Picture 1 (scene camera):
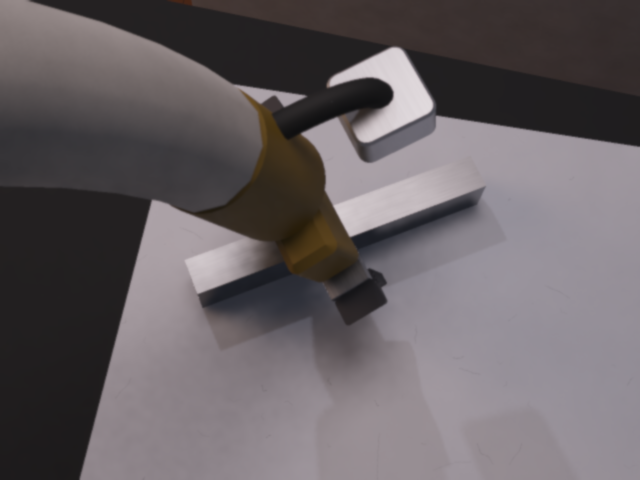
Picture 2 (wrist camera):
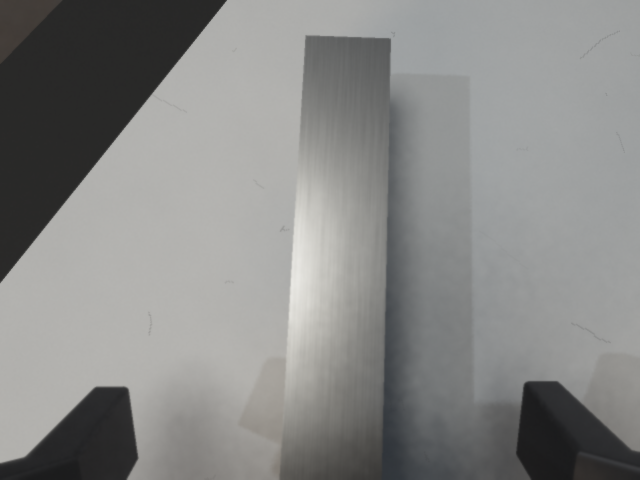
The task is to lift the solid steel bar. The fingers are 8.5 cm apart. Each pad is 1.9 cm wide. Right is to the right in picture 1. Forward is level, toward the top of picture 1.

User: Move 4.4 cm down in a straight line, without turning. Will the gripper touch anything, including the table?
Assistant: Yes
